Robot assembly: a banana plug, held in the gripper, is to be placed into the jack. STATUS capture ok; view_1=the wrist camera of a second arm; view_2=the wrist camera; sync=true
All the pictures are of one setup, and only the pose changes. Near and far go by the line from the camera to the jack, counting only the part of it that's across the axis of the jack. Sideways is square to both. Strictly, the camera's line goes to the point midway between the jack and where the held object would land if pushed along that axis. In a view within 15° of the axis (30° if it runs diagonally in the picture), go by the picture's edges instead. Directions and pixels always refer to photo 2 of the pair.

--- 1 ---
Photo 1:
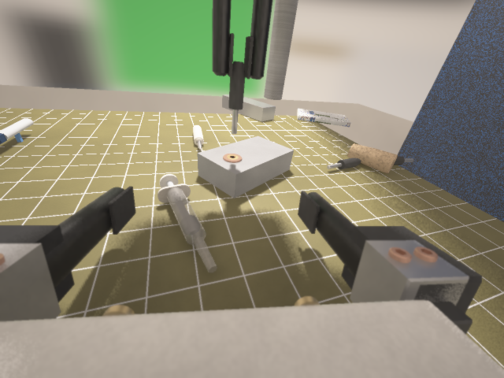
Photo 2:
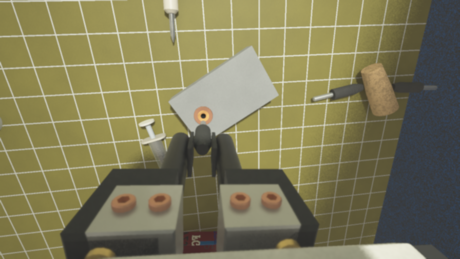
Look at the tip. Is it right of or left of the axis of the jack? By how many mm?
0.0 mm
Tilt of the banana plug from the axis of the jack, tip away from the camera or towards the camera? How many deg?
0°
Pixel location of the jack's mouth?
(203, 116)
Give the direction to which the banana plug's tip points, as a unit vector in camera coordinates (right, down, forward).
[-0.12, -0.33, 0.93]

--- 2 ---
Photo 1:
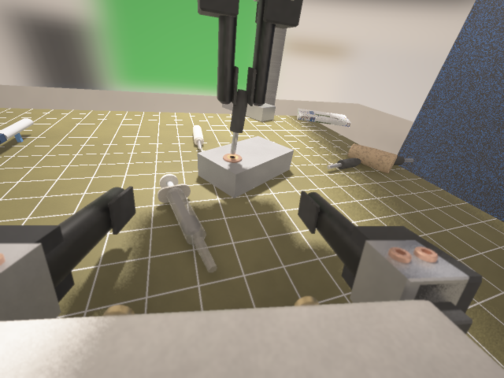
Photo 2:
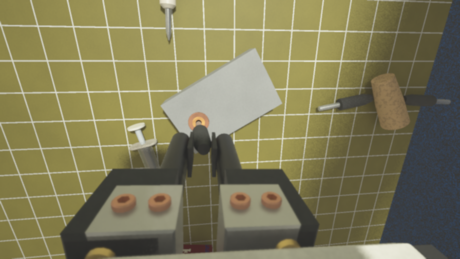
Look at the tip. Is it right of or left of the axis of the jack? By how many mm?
0.0 mm
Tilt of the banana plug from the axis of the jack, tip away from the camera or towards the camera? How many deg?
2° away
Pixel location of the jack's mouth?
(198, 122)
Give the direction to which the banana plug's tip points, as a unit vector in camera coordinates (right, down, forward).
[-0.21, -0.32, 0.92]

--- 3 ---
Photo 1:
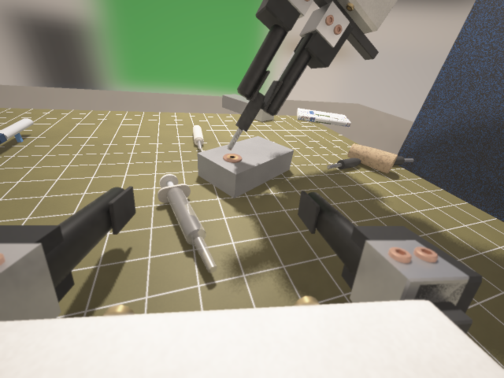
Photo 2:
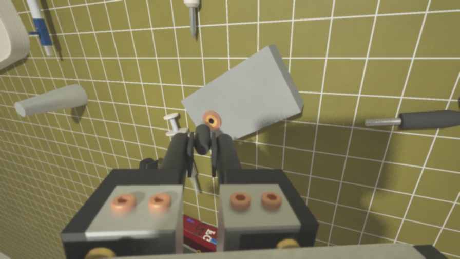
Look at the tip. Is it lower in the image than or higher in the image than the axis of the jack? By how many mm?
2.3 mm higher
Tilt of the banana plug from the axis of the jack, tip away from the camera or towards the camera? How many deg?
26° away
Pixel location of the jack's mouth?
(211, 121)
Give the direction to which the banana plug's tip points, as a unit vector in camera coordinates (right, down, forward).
[-0.12, -0.33, 0.93]
